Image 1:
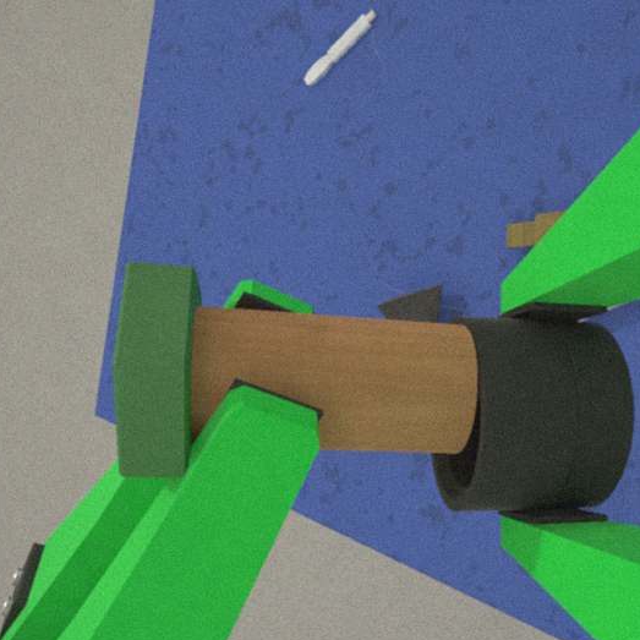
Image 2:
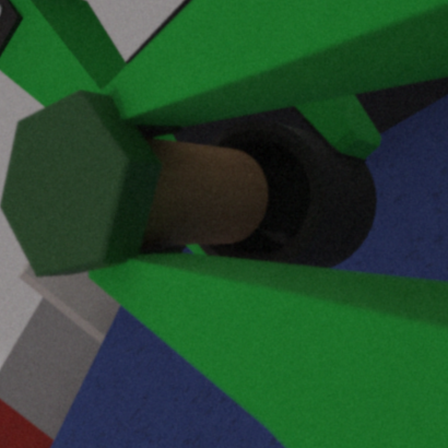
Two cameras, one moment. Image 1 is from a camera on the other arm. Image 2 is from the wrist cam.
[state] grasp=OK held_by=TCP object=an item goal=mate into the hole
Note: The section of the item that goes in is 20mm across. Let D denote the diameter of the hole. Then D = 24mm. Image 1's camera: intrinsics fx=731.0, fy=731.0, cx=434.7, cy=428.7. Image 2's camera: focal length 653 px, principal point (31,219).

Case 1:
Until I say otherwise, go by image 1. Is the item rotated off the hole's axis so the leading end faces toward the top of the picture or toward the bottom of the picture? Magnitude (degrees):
Down, 2°
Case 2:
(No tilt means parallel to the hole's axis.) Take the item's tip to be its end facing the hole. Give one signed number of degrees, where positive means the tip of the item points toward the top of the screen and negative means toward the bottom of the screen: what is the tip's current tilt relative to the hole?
-2
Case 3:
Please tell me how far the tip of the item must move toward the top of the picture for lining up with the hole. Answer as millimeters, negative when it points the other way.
-4.0
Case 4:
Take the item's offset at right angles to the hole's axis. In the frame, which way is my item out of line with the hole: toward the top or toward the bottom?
top
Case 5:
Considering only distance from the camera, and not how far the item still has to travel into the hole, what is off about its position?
It is too close to the camera
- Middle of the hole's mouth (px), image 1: (453,414)
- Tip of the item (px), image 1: (457,389)
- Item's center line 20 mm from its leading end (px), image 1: (329,383)
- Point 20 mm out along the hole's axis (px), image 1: (329,413)
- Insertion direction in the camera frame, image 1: [0.96, 0.00, 0.26]
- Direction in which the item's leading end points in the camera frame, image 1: [0.97, 0.03, 0.26]
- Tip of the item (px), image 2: (224,196)
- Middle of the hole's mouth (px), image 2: (248,197)
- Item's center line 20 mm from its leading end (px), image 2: (163,192)
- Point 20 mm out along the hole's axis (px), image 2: (190,191)
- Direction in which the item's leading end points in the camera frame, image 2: [0.77, 0.01, 0.63]
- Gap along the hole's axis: 0.5 mm
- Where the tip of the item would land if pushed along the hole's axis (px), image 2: (225,196)
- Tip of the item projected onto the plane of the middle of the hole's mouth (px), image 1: (460,389)
